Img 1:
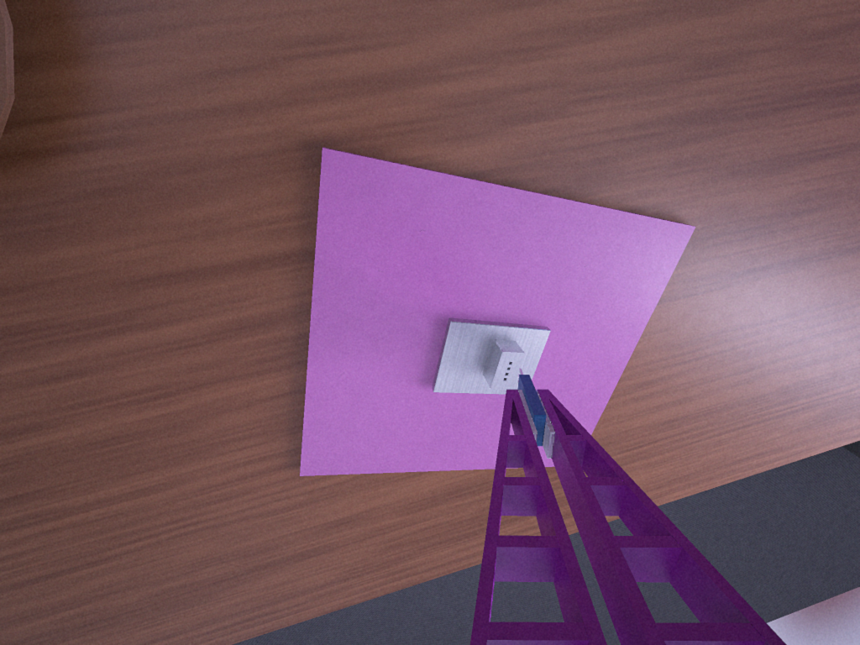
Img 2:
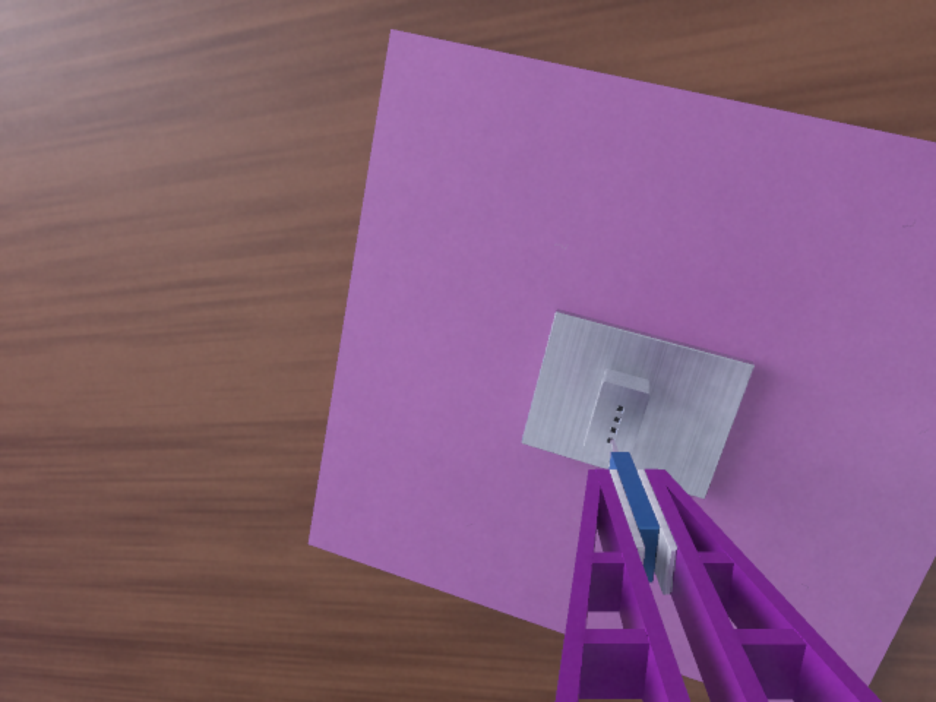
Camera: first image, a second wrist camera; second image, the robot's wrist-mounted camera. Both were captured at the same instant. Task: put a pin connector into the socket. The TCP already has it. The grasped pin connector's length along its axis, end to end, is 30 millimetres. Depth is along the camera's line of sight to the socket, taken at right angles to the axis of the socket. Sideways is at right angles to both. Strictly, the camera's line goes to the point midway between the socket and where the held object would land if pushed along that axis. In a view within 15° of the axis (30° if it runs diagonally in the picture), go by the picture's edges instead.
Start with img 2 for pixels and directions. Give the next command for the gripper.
Swing the pin connector's back end 13.7° to the left and 5.9° nearer to the camera, pivoting on its tip. Twist it 11.9° clockwise, as seen from its back end. Move the pin connector 3.4 mm nearer to the camera. Then push it straight in.
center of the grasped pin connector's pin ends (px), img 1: (519, 378)
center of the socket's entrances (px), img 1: (507, 371)
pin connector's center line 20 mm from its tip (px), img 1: (531, 410)
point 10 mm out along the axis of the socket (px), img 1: (518, 387)
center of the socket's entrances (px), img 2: (615, 425)
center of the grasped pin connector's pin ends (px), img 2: (610, 457)
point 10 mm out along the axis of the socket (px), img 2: (613, 443)
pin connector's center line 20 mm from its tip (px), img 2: (632, 517)
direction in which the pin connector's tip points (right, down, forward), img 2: [0.01, -0.38, 0.92]
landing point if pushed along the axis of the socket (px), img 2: (612, 440)
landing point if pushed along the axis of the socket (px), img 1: (509, 364)
